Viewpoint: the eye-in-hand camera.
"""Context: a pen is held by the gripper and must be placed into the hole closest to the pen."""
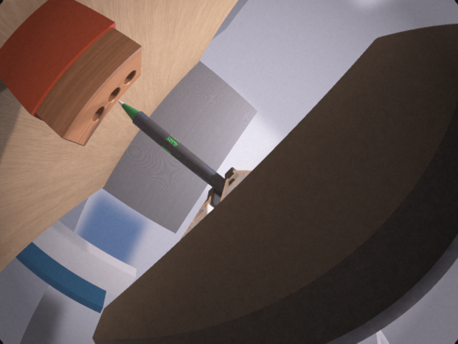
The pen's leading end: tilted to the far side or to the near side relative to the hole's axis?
Far side
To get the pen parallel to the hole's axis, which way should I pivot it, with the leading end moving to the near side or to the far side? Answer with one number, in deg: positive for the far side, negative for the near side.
-7
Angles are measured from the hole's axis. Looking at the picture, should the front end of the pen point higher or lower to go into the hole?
lower
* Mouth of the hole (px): (114,95)
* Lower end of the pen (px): (118,101)
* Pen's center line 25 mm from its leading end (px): (146,124)
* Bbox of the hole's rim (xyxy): [108, 87, 119, 102]
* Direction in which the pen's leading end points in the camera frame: [-0.75, -0.61, -0.27]
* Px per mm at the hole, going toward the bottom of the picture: 1.7
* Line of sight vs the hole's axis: 68°
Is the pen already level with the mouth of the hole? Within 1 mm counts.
No
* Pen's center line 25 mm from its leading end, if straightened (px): (148,123)
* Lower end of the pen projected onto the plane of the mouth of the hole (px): (114,98)
